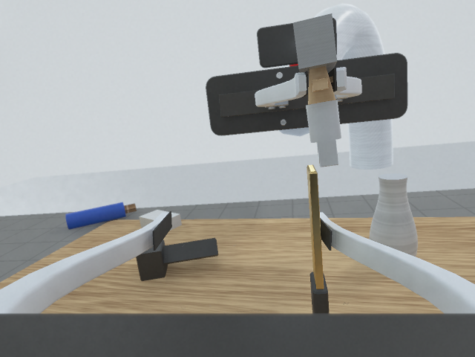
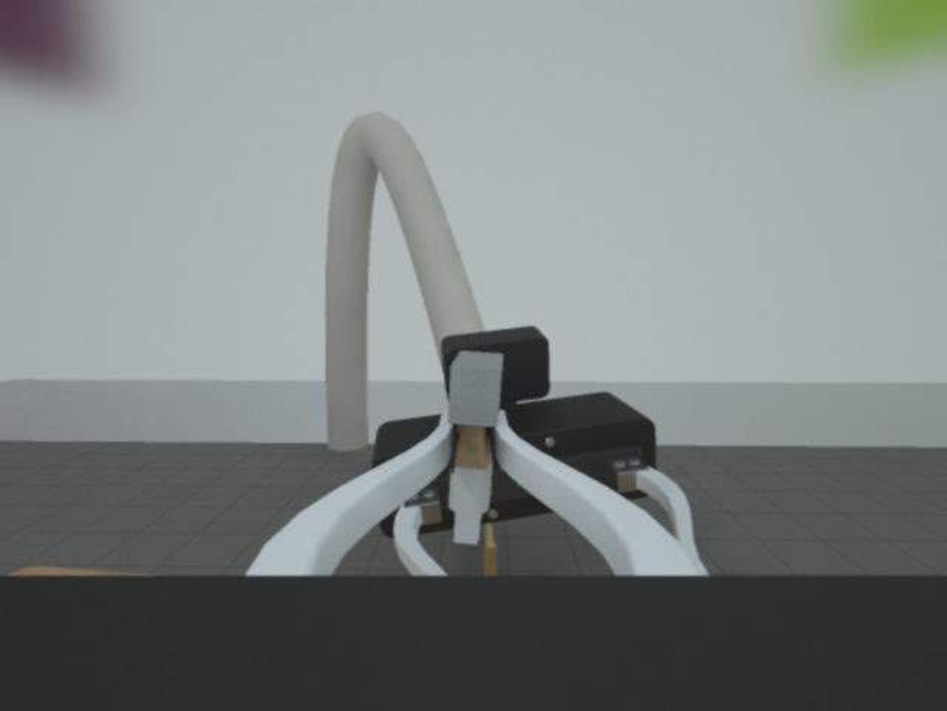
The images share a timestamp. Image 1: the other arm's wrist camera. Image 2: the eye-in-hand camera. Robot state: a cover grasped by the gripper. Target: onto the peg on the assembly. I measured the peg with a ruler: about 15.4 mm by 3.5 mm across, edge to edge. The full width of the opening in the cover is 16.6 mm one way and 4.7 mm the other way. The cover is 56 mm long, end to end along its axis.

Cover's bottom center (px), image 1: [328, 162]
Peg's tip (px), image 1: [311, 168]
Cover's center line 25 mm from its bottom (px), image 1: [321, 105]
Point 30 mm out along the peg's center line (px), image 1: [307, 98]
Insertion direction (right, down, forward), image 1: [0.11, 0.97, 0.22]
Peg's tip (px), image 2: [490, 533]
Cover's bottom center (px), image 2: [468, 528]
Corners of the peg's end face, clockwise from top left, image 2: [485, 523], [493, 523], [495, 544], [486, 544]
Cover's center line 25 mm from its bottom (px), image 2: [472, 455]
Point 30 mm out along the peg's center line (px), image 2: [490, 444]
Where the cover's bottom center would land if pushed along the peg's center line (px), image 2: [468, 533]
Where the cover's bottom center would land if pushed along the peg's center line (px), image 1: [328, 166]

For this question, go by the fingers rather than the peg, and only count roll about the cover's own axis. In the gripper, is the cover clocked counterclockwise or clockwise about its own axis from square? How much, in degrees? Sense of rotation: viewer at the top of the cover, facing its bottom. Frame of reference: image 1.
4.7° clockwise

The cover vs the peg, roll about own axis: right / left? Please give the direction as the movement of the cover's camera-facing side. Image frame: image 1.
Left

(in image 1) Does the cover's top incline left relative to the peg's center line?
Yes

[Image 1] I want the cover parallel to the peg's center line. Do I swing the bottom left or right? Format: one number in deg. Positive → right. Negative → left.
-3.8

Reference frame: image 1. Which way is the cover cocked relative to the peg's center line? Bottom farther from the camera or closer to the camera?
Closer

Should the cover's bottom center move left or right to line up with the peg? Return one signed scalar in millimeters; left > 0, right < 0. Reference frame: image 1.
7

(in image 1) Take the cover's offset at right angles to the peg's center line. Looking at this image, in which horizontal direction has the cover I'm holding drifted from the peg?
To the right.
